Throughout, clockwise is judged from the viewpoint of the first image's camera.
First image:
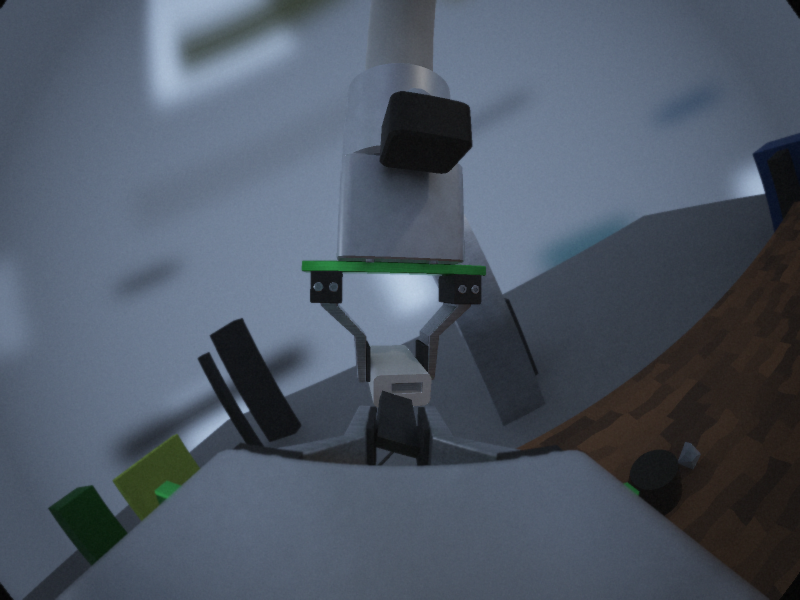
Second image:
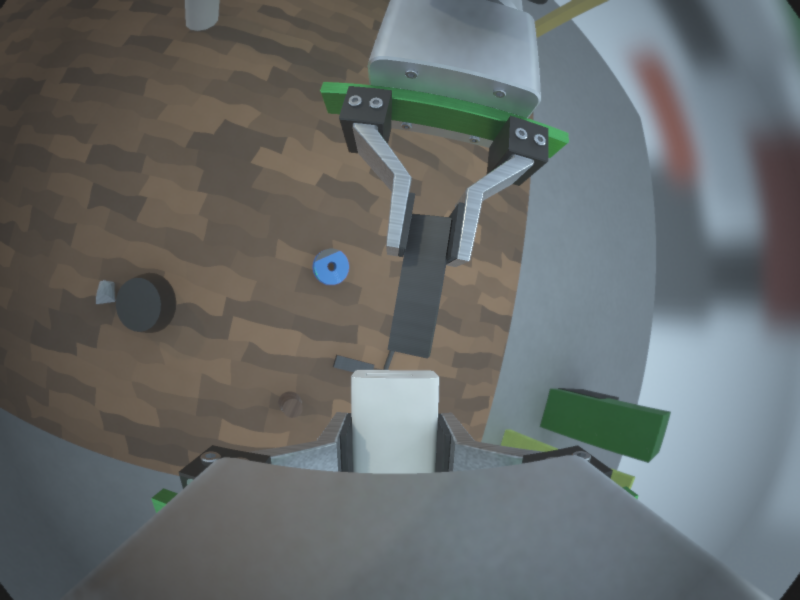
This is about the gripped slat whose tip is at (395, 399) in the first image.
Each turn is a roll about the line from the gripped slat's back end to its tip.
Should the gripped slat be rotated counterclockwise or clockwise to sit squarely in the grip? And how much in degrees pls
Counterclockwise, 18 degrees
